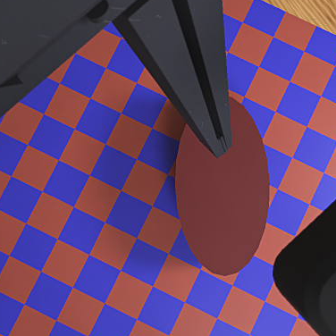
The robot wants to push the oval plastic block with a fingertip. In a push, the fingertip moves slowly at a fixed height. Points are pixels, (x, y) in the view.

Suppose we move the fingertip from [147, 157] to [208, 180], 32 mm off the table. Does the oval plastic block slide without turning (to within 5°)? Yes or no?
Yes
